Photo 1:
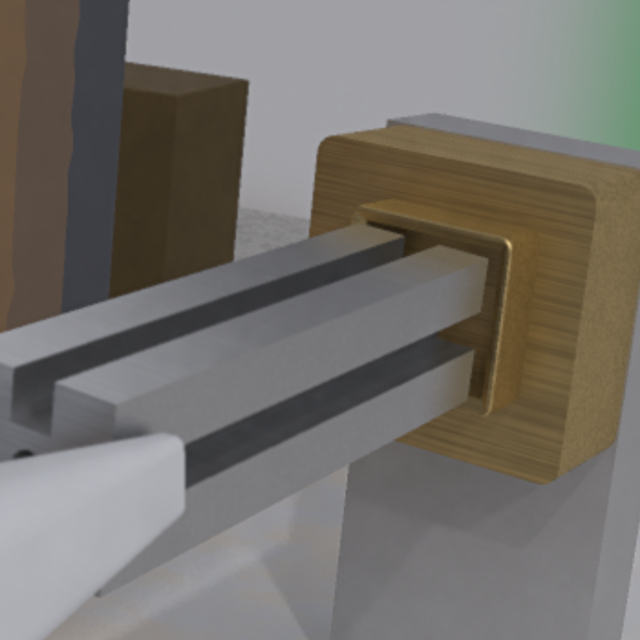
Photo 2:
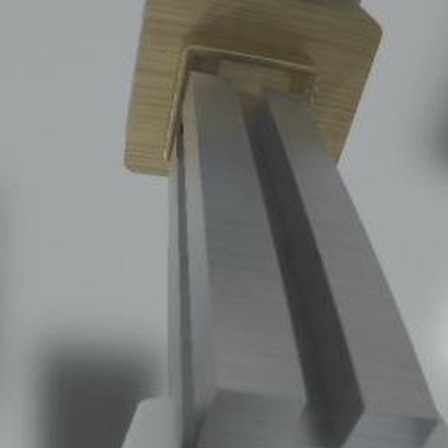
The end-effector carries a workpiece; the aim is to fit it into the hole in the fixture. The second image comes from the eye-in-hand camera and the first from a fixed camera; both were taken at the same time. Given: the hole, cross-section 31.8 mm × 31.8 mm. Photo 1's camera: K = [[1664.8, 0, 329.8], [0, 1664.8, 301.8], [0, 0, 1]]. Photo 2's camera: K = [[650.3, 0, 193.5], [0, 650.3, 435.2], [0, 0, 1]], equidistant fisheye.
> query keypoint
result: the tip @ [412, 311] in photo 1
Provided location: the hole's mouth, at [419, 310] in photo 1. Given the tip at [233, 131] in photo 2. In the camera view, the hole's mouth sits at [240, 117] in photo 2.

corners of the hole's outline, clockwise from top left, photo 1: [362, 221], [496, 251], [477, 402], [346, 365]
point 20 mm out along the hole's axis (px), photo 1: [369, 327]
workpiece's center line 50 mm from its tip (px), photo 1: [276, 367]
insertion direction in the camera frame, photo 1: [0.53, -0.16, 0.83]
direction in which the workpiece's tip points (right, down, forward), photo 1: [0.53, -0.20, 0.83]
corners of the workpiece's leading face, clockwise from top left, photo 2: [191, 70], [301, 95], [270, 188], [168, 168]
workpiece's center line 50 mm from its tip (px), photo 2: [252, 223]
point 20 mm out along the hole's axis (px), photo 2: [247, 148]
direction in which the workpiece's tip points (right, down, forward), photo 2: [-0.03, -0.76, 0.64]
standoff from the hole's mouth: 7 mm
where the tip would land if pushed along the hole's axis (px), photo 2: [231, 121]
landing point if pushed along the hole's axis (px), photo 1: [429, 305]
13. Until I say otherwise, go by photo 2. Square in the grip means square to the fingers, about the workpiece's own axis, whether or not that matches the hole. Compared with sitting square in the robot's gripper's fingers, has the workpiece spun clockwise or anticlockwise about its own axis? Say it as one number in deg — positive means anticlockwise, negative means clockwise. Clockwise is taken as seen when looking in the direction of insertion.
-9
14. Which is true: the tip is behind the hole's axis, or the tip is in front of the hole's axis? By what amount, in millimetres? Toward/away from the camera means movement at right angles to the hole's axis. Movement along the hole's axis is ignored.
behind, 1 mm
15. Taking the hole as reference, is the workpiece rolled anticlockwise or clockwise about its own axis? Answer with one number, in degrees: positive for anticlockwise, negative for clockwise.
-2
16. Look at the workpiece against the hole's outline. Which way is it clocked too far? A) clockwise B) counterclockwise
A
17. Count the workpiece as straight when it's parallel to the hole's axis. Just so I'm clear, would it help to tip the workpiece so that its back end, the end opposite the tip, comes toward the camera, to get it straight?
No
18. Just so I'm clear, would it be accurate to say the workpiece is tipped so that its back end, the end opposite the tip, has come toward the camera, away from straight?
Yes
